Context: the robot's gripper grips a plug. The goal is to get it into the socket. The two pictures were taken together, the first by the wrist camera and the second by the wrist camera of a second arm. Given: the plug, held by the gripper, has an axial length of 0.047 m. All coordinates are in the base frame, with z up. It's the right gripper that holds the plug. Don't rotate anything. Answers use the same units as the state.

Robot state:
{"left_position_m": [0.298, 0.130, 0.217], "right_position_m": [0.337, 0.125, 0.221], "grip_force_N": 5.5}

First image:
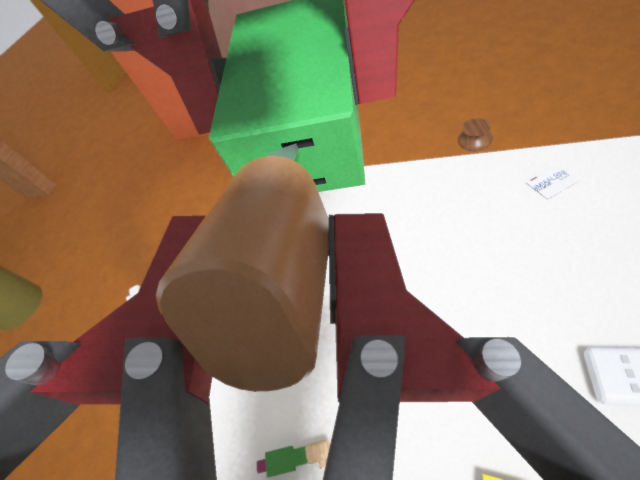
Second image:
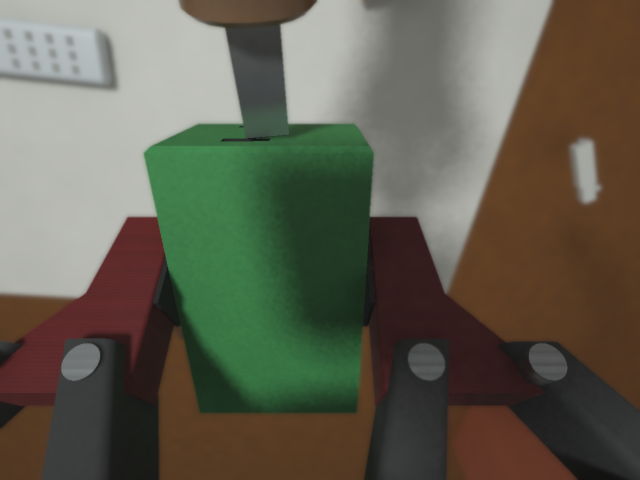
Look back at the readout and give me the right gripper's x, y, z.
[0.337, 0.125, 0.221]

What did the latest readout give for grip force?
5.5 N

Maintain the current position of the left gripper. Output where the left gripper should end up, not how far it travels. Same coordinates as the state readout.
[0.298, 0.130, 0.217]
